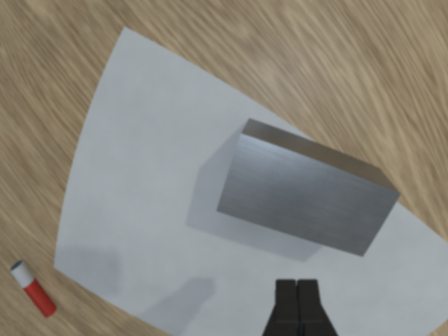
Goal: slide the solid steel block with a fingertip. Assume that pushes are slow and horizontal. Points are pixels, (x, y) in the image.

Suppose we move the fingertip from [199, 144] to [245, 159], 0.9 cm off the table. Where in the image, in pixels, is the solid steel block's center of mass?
[306, 186]

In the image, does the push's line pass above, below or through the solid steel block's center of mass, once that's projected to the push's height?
Through it

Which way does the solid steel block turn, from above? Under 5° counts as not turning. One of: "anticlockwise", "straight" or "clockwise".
straight
